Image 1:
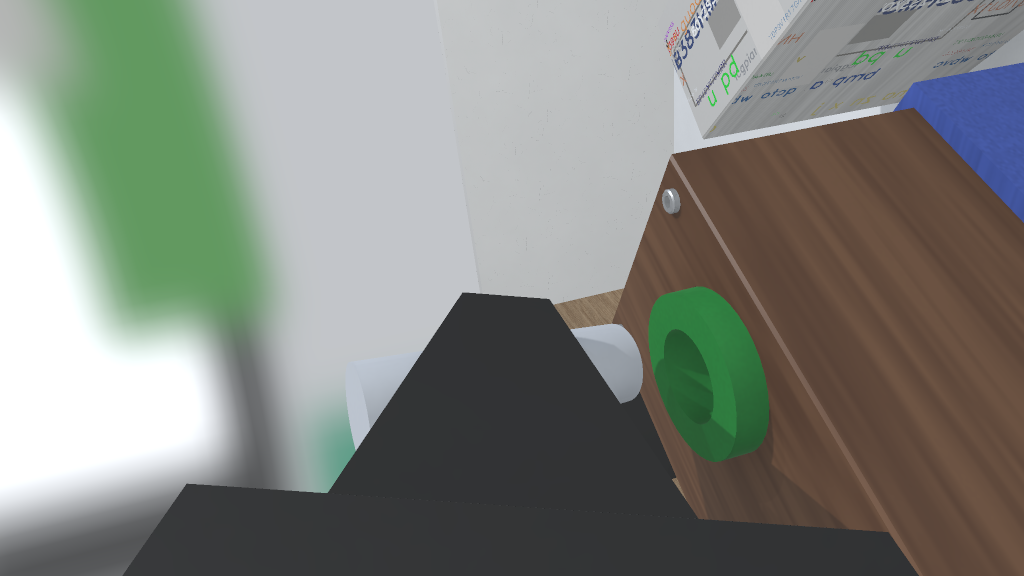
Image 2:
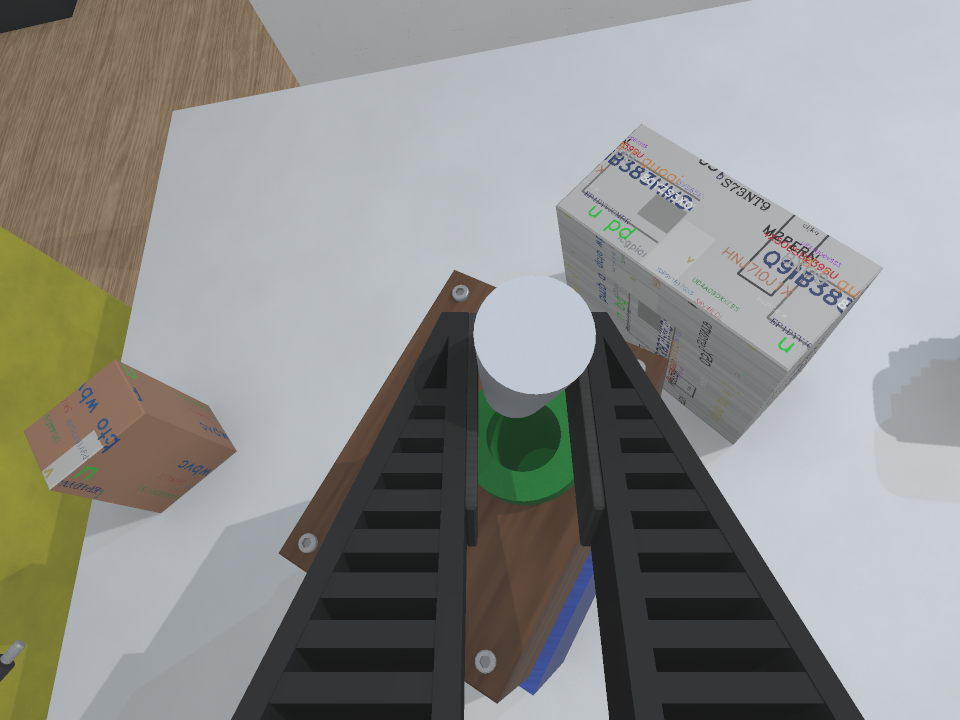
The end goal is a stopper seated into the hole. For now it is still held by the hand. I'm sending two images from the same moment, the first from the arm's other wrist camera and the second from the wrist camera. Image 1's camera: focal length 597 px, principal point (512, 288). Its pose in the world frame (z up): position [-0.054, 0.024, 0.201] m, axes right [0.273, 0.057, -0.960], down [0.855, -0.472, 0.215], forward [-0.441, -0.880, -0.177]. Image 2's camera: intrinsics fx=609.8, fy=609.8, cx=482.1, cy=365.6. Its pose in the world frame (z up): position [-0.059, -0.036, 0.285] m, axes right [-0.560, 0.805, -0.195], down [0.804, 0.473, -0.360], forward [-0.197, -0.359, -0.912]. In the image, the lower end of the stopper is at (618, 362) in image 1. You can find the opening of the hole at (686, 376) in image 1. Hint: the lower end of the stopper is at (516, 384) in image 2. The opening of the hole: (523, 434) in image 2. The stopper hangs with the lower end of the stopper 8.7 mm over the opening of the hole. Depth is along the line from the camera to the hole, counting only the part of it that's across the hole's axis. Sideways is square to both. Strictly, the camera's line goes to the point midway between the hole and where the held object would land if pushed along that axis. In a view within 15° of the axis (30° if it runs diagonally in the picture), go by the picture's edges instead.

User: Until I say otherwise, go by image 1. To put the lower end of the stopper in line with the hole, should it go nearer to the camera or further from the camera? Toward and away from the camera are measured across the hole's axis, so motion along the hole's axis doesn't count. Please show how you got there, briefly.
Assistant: Image 1: leading end at (618, 362), hole at (686, 376)
Image 2: leading end at (516, 384), hole at (523, 434)
Let g be the gap along the axis, d the offset away from image 1's camera, and s the offset downward in image 1
s ≈ -5.2 mm
In image 1 it looks 10.5 mm out along the axis: 0.91 g + 0.41 d + 0.01 s = 10.5
In image 2 it looks 9.7 mm out along the axis: 0.29 g + 0.93 d - 0.23 s = 9.7
Solving: g = 8.7 mm, d = 6.4 mm
Answer: Nearer
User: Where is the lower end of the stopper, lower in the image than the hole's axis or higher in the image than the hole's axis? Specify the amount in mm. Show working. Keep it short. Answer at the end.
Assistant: Leading end at (618, 362), hole at (686, 376)
Gap along the axis ≈ 8.7 mm
Pushed straight in, it lands at (663, 350)
Its miss has a component of 30.7 px toward the top of the picture
Scale that way ≈ 5.89 px/mm
Offset = 30.7 / 5.89 = 5.2 mm
Answer: Higher, 5.2 mm
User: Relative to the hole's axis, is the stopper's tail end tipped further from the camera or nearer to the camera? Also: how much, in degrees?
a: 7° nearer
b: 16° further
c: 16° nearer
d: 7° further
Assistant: c
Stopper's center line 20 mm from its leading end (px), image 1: (516, 384)
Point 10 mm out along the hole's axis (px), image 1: (631, 391)
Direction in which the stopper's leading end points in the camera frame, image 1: [0.90, -0.12, 0.43]
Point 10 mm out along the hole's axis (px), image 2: (516, 421)
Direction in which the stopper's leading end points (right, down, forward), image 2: [0.00, 0.18, 0.98]
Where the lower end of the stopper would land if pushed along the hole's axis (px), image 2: (521, 398)
